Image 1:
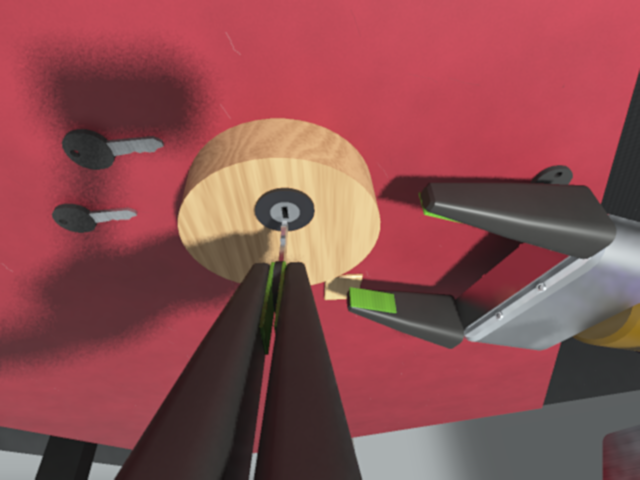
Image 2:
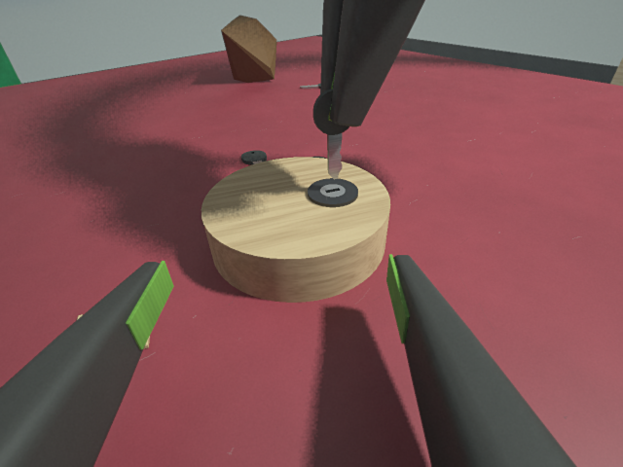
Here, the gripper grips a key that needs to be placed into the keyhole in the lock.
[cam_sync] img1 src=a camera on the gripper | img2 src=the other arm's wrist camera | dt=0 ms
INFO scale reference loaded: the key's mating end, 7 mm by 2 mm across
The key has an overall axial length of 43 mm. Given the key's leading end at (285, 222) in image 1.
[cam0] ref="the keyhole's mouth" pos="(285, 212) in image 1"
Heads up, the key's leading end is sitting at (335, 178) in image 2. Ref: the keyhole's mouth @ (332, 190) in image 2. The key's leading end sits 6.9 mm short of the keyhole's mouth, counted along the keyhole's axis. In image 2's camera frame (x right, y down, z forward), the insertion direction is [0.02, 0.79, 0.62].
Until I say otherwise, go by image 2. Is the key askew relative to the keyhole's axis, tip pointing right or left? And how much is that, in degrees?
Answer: 1 degree right
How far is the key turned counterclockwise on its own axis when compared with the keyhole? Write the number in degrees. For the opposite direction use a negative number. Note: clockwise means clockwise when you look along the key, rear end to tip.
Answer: 1
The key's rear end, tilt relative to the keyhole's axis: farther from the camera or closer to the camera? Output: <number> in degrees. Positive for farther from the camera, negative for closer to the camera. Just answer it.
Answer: 3
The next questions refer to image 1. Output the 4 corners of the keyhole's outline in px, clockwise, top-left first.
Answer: (281, 206), (287, 206), (288, 218), (282, 218)
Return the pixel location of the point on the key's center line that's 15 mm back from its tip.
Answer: (283, 250)
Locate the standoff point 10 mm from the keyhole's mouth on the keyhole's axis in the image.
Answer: (285, 229)
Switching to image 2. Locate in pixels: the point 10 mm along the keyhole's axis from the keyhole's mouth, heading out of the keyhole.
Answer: (332, 173)
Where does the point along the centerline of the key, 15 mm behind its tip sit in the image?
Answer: (334, 149)
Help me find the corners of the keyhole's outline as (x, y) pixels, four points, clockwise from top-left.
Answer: (324, 190), (338, 187), (340, 190), (326, 193)
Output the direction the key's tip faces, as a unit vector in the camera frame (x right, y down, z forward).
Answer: [0.04, 0.82, 0.57]
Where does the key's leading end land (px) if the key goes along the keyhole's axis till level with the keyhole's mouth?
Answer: (335, 190)
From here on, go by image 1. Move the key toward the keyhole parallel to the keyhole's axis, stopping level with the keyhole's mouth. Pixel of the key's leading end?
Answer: (285, 210)
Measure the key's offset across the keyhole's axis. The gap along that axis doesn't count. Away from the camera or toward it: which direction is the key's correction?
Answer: Away from the camera.
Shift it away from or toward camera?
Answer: Away
